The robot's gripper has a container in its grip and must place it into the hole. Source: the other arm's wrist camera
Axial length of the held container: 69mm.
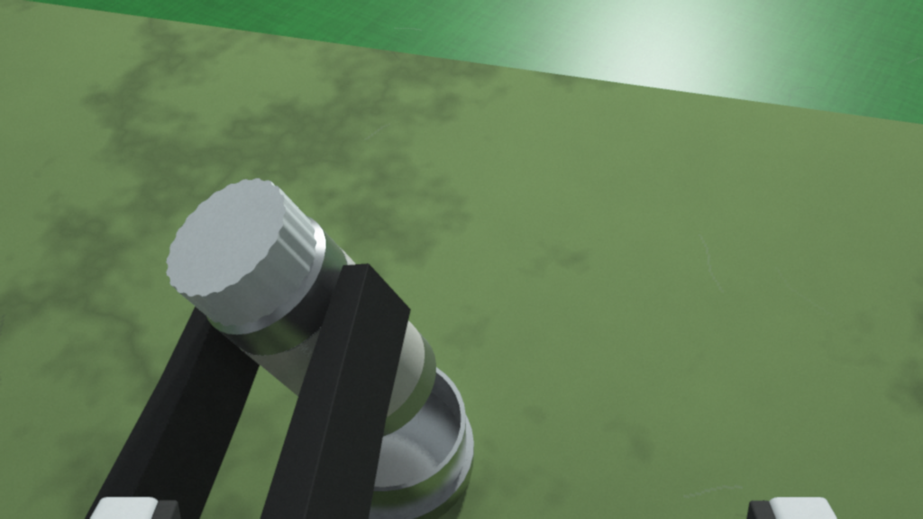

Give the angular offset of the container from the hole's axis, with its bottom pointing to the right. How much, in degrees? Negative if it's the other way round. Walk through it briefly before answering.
Bottom at (385,386)
50 mm back along its center line: (275,282)
If it were straight, that would be at (368,257)
The difference has a component of 96.5 px to the left
At about 4.51 px/mm, that's 96.5 / 4.51 = 21.4 mm
Its tail end leans asin(21.4 / 50) = 25° that way, so its bottom points to the right
Answer: 25
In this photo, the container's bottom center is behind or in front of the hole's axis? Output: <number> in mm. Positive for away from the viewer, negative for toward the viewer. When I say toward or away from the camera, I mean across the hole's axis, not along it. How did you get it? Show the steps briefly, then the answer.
Bottom at (385,386), hole at (385,419)
Gap along the axis ≈ 12.1 mm
Pushed straight in, it lands at (388,412)
Its miss has a component of 6.4 px away from the viewer
Scale that way ≈ 3.14 px/mm
Offset = 6.4 / 3.14 = 2.0 mm
Answer: 2.0
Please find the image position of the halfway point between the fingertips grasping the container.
(308,292)
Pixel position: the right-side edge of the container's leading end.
(432,365)
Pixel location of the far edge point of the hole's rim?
(377,358)
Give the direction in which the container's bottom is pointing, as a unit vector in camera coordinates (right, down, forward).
[0.44, 0.56, 0.71]
